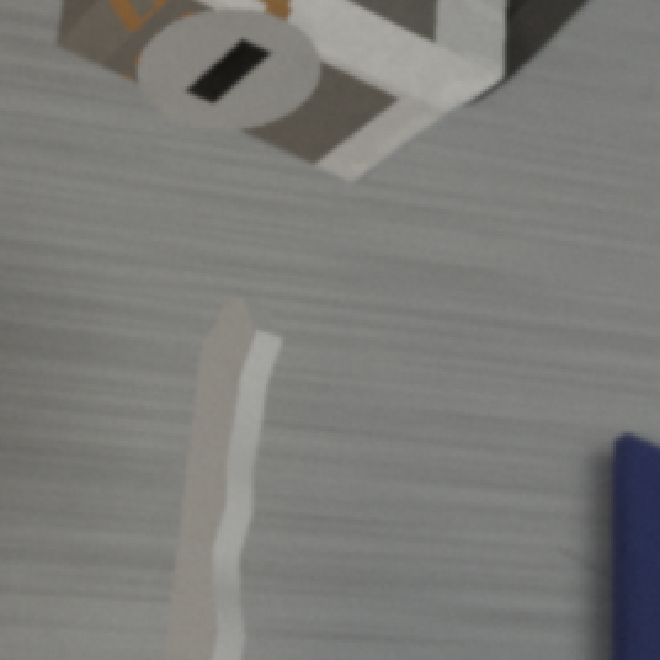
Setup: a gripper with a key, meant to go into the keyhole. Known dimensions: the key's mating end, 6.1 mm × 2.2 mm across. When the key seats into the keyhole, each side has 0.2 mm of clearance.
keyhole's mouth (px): (227, 71)
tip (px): (245, 304)
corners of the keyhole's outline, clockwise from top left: (184, 90), (242, 37), (273, 52), (213, 104)
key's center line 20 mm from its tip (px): (214, 583)
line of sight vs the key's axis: 68°
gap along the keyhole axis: 14 mm
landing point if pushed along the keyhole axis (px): (260, 145)
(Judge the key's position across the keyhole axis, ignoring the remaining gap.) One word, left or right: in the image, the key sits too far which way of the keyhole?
right
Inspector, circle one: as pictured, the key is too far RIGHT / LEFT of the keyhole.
Right
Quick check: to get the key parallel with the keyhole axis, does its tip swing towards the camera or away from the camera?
away
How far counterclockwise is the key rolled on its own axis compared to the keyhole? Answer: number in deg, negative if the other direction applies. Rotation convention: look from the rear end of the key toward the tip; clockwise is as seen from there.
-2
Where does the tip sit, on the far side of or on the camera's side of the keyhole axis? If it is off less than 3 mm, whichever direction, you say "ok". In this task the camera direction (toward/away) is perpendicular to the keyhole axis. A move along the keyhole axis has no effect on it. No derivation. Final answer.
far side
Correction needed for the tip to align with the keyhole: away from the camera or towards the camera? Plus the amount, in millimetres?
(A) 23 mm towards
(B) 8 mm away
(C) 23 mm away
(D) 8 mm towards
D
